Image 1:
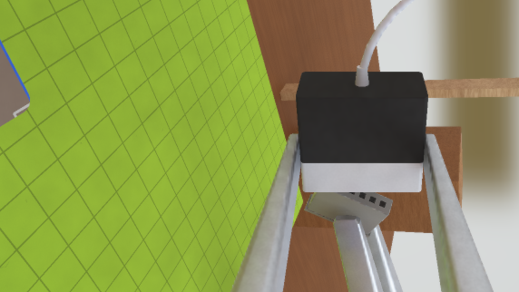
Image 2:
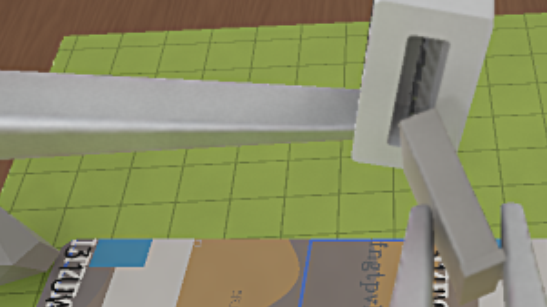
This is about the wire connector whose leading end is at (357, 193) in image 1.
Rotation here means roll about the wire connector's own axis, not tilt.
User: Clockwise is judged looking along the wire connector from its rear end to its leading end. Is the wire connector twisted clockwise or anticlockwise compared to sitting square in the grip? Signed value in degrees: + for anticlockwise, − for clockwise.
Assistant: -2.6

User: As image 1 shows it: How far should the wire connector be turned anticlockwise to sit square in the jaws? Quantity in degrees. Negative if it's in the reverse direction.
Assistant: -2.6
